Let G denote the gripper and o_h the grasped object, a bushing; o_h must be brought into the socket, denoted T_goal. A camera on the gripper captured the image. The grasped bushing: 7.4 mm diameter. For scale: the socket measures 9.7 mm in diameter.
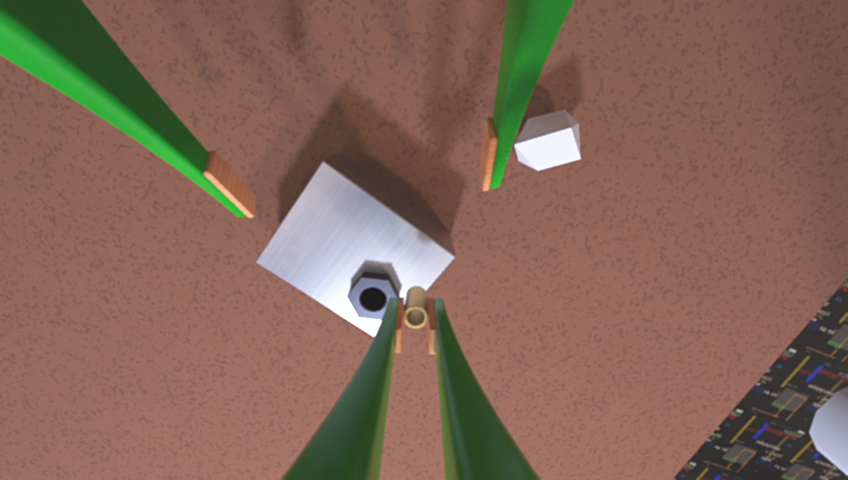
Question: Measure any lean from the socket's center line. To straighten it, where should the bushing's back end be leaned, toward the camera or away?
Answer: It should be leaned away from the camera.
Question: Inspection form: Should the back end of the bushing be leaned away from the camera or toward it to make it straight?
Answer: The back end should be leaned 8° away from the camera.
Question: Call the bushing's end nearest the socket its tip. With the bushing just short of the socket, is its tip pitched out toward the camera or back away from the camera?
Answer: Back away from the camera
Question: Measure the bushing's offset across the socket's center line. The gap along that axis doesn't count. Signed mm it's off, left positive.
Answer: -15.5 mm
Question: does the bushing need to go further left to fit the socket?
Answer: yes
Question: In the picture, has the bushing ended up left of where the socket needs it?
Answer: No
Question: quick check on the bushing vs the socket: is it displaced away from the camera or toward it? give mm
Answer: toward the camera, 10.6 mm
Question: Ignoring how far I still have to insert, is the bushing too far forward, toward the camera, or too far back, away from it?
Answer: It's too far forward.
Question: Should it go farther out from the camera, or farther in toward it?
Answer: Farther out from the camera, 10.6 mm.
